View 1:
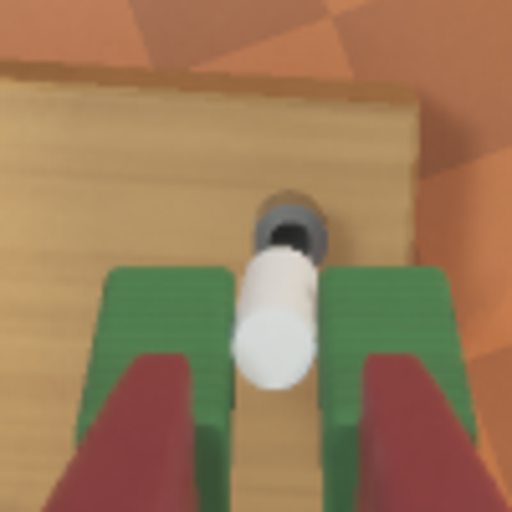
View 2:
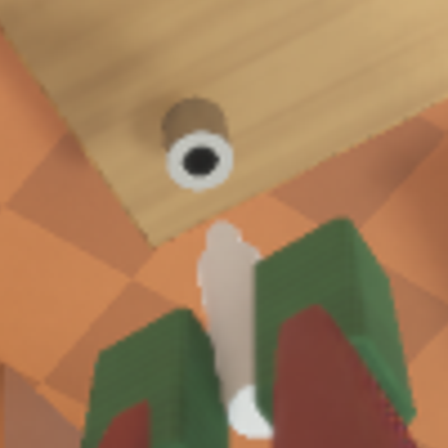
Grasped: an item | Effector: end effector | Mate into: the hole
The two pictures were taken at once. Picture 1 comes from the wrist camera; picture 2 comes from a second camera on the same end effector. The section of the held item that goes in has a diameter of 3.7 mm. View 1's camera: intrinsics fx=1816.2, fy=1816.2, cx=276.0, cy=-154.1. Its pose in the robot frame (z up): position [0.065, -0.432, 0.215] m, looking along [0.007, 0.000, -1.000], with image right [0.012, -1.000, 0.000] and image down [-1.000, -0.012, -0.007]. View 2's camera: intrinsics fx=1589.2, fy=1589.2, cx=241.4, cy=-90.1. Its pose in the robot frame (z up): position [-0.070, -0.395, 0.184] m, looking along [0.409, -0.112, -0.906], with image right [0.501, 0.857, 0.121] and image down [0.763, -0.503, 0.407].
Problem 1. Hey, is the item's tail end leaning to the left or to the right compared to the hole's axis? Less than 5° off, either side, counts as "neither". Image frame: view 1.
neither

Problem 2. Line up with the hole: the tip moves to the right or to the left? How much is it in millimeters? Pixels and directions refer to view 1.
Right, 1 mm
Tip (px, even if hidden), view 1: (283, 269)
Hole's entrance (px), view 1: (290, 242)
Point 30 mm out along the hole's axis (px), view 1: (292, 315)
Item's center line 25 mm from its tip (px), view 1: (275, 337)
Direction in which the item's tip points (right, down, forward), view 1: [0.03, 0.01, 1.00]
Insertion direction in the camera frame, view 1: [0.00, 0.01, 1.00]
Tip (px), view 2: (220, 229)
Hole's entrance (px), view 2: (200, 161)
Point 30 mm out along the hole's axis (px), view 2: (230, 328)
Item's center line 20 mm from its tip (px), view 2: (248, 349)
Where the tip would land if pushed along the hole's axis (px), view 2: (207, 159)
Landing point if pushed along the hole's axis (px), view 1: (282, 239)

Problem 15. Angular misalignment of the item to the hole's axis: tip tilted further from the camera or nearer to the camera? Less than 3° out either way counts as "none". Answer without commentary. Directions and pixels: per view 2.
none

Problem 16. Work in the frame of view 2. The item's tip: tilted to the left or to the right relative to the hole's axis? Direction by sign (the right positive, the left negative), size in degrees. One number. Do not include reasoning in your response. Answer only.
-2
